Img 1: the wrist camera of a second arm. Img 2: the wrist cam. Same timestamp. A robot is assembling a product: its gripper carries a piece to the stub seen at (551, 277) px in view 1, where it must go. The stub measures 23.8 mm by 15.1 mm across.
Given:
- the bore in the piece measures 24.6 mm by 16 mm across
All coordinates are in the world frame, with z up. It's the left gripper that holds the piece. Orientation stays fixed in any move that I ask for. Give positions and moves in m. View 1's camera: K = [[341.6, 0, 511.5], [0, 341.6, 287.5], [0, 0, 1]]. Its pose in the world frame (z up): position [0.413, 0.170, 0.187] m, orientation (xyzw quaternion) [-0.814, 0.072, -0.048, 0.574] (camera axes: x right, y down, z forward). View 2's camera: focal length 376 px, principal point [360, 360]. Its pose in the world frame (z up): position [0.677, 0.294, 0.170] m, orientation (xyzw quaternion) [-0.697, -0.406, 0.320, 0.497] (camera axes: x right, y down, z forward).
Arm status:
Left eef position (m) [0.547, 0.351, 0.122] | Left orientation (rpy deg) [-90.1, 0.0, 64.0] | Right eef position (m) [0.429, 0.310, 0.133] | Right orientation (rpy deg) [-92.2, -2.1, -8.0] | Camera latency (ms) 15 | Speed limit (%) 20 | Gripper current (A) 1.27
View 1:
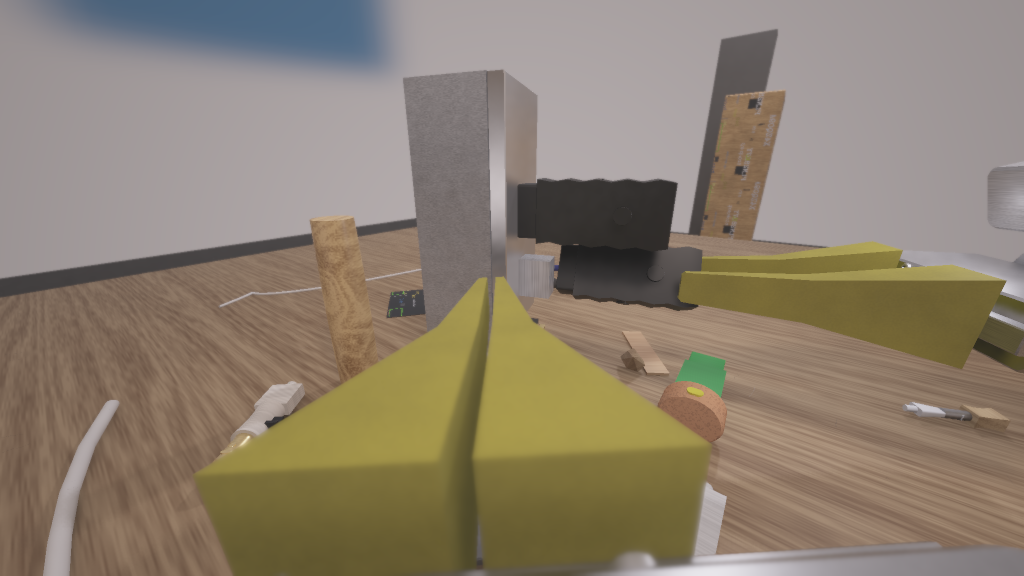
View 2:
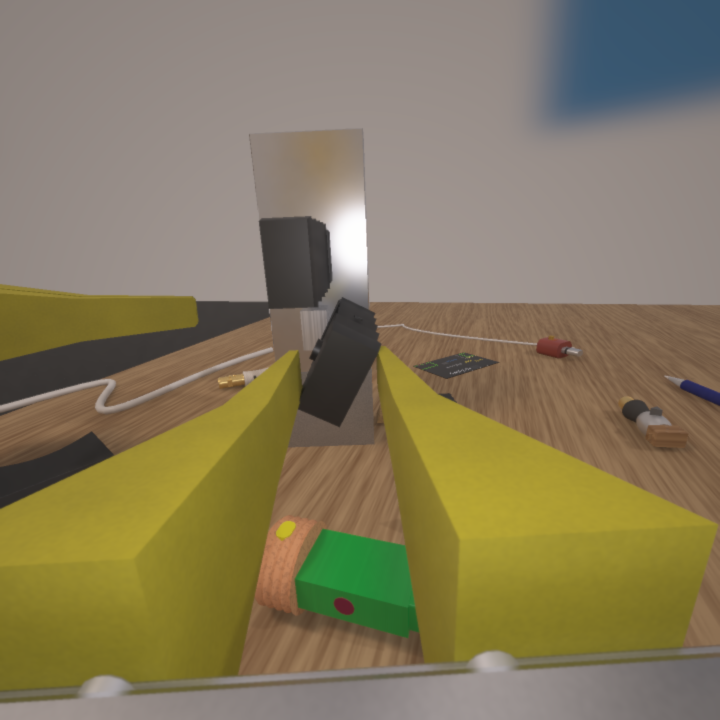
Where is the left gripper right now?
[0.547, 0.351, 0.122]
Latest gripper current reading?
1.27 A
